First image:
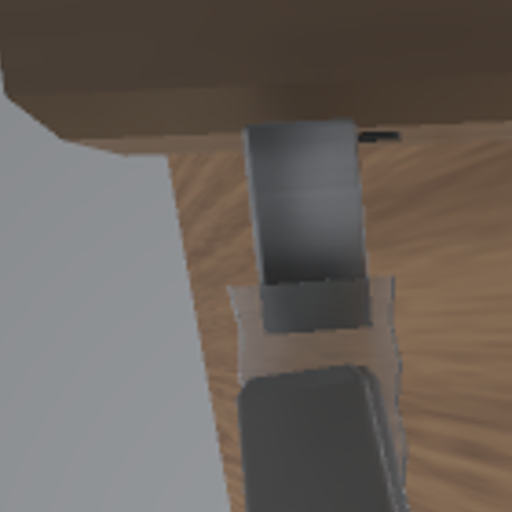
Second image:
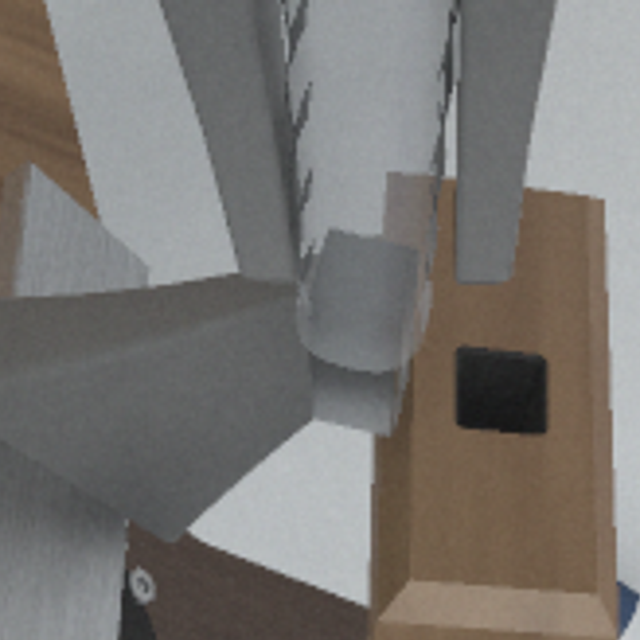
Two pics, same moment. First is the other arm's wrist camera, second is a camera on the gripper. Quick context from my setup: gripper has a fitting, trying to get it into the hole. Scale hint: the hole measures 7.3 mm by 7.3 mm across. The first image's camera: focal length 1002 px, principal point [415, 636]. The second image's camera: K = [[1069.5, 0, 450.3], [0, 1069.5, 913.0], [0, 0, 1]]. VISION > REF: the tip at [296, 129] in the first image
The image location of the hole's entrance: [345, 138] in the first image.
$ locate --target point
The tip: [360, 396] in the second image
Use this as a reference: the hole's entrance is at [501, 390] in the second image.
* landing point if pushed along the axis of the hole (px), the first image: [296, 123]
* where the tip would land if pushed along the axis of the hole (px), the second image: [360, 398]
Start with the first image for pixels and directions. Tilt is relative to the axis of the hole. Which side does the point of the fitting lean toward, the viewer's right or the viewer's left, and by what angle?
The viewer's left, 1.6°
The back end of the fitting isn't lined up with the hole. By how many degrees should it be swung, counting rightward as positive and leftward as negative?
-1.6°
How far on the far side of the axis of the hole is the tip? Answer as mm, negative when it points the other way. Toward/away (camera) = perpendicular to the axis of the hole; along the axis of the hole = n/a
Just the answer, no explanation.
-11.6
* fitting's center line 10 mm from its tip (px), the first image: [313, 296]
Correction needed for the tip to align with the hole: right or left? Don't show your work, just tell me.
right
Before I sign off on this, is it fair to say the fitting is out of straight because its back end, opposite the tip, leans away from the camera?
No
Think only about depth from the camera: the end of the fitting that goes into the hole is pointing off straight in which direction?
Away from the camera
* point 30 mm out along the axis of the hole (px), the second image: [596, 28]
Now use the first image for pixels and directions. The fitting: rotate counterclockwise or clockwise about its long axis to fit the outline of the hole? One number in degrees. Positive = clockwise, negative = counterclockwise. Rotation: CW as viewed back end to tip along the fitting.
-10.4
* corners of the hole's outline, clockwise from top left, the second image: [458, 349], [543, 358], [544, 432], [458, 424]
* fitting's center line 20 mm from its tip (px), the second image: [368, 172]
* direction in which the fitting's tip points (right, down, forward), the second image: [-0.10, 0.26, 0.96]
